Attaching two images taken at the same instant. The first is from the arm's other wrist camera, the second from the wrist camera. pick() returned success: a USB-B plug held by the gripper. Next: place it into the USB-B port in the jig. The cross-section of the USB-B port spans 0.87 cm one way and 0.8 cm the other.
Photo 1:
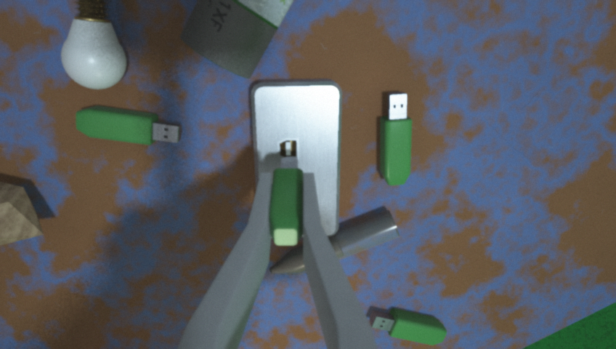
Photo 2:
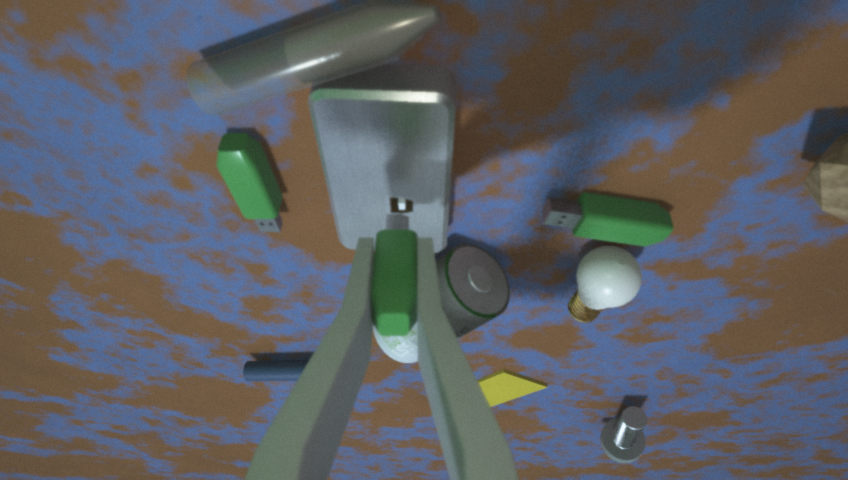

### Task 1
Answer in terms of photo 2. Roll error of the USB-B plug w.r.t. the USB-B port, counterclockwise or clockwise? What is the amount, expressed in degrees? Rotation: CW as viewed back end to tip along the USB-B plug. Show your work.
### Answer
Across its tip, its midline runs from (387, 223) to (409, 223)
Matched to the USB-B port, that would run from (387, 223) to (409, 223)
So it's rolled about 0°
Answer: 0 degrees
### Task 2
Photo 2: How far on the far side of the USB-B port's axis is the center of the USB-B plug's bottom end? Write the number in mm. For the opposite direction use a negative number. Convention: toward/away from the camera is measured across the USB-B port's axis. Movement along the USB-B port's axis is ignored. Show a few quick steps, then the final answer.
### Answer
Photo 2: tip at (398, 223), USB-B port at (401, 205)
Photo 1: tip at (289, 163), USB-B port at (288, 149)
Let g be the gap along the axis, d the offset away from photo 2's camera, and s the offset to the right in photo 2
s ≈ -0.5 mm
In photo 2 it looks 5.9 mm out along the axis: 0.79 g + 0.61 d = 5.9
In photo 1 it looks 6.5 mm out along the axis: 0.28 g - 0.95 d - 0.14 s = 6.5
Solving: g = 10.3 mm, d = -3.7 mm
Answer: -3.7
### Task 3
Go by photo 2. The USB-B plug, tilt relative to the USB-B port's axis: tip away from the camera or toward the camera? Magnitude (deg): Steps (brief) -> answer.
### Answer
If it were straight, the USB-B plug would be seen about 54° from end-on
It's seen about 36° from end-on
Its back end leans 54 - 36 = 18° toward the camera, so its tip points away from the camera
Answer: Away, 18 degrees
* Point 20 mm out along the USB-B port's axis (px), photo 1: (289, 162)
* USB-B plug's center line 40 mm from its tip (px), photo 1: (286, 226)
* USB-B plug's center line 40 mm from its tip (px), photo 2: (394, 309)
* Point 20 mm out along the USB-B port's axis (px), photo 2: (396, 254)
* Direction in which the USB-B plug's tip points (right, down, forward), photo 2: [0.00, -0.62, 0.79]
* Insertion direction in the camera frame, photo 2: [0.06, -0.83, 0.56]
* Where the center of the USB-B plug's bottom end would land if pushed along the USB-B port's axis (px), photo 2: (400, 198)
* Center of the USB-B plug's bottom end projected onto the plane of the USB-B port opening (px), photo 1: (288, 156)
